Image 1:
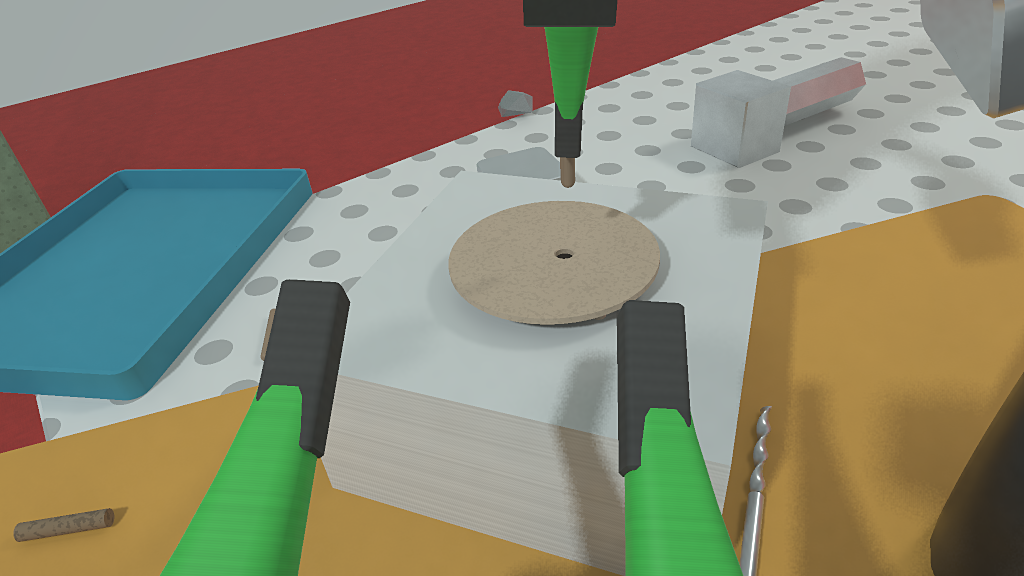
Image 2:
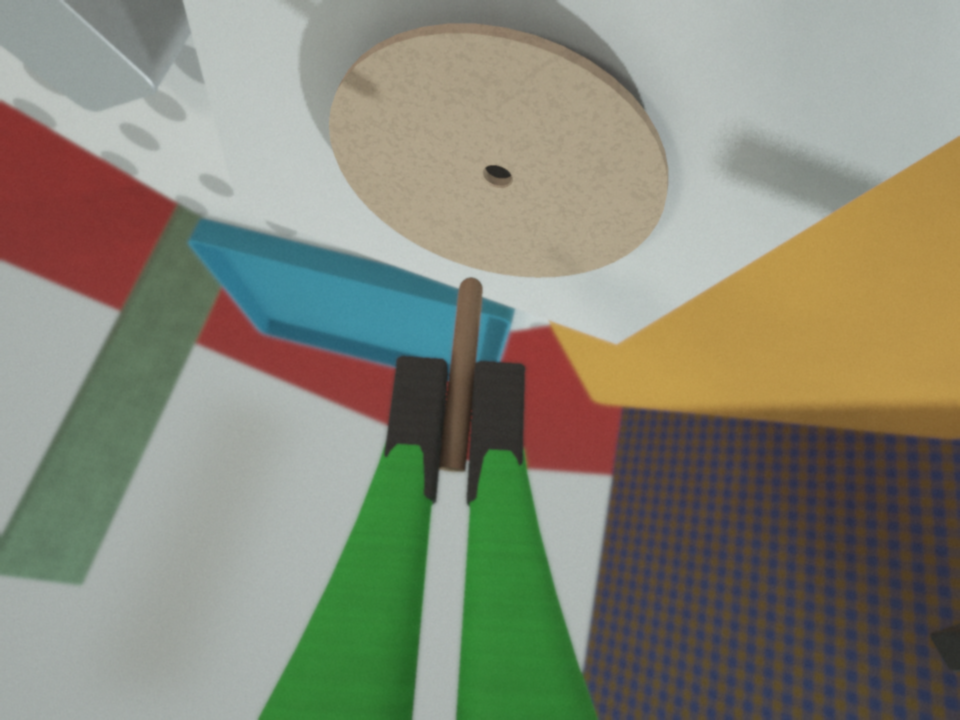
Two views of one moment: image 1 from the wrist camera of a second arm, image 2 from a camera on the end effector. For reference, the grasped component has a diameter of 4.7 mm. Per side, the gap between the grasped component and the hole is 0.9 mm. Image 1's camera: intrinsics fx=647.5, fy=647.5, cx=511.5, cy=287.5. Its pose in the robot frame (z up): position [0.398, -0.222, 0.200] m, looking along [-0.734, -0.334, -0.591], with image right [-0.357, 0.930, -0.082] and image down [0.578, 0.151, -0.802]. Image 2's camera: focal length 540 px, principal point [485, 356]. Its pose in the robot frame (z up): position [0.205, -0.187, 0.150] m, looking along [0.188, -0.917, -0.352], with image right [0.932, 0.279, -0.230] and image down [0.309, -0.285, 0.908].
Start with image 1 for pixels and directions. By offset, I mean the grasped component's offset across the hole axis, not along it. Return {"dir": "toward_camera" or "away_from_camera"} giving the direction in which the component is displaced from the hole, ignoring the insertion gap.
{"dir": "toward_camera"}
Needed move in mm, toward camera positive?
-1 mm
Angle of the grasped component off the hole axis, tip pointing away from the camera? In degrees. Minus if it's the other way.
9
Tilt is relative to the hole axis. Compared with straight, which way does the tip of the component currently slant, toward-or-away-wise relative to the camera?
Away from the camera
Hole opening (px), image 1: [564, 253]
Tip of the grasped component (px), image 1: [568, 186]
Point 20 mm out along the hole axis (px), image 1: [562, 203]
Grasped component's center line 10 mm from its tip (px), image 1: [567, 160]
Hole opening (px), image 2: [496, 176]
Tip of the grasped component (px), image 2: [472, 278]
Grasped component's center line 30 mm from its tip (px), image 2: [456, 429]
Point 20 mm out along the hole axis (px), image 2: [474, 254]
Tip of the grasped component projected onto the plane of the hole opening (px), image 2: [502, 170]
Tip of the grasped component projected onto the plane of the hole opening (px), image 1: [570, 254]
